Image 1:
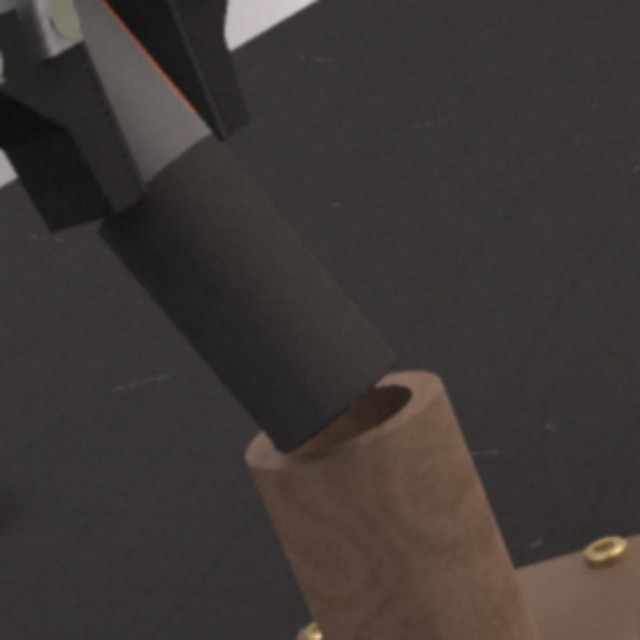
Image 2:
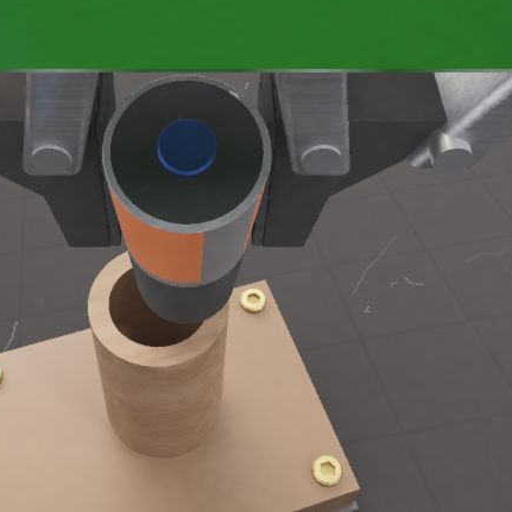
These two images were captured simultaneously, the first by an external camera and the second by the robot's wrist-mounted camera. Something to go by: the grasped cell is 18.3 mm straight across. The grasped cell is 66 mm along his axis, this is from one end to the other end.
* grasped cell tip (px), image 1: (341, 408)
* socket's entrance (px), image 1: (342, 418)
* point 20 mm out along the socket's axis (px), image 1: (283, 273)
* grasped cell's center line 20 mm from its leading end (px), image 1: (236, 281)
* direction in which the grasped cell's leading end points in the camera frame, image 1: [0.64, 0.76, 0.10]
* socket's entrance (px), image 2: (158, 302)
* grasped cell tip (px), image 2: (186, 275)
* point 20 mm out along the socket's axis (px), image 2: (155, 239)
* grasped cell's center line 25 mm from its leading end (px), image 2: (186, 242)
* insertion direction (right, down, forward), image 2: [0.00, 0.62, 0.78]
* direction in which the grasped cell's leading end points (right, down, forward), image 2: [0.00, 0.30, 0.95]
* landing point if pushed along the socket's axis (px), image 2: (186, 284)
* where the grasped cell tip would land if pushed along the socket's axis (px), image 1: (351, 431)

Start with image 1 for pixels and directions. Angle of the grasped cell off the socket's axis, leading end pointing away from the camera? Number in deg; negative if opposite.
-12

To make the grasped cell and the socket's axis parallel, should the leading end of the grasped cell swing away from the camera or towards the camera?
away

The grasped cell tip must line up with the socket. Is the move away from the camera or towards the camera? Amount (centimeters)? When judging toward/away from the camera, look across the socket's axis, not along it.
0.64 cm away

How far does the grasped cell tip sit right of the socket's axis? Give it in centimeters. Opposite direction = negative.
+0.04

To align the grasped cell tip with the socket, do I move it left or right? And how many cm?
0.04 cm left

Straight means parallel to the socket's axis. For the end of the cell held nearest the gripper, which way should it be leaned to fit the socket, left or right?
right

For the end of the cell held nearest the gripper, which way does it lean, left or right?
left
